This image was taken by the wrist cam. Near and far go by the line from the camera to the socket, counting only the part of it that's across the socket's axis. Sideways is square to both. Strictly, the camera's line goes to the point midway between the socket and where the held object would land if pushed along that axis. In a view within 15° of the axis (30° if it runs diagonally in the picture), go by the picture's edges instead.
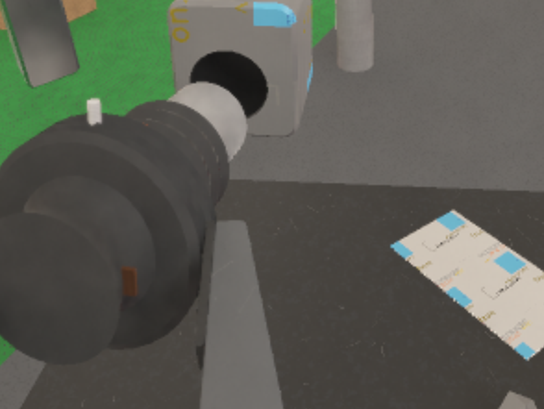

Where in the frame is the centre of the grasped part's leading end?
(208, 120)

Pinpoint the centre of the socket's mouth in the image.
(228, 86)

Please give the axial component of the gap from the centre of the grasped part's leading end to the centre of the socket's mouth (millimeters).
24 mm

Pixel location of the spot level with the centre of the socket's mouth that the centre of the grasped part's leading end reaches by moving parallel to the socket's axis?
(229, 77)

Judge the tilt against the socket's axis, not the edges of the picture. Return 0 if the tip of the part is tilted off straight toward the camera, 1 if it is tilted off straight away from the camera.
1

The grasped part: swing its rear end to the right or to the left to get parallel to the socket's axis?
right

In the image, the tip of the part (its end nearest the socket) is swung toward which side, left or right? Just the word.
right

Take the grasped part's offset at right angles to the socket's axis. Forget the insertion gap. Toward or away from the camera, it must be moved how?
Away from the camera
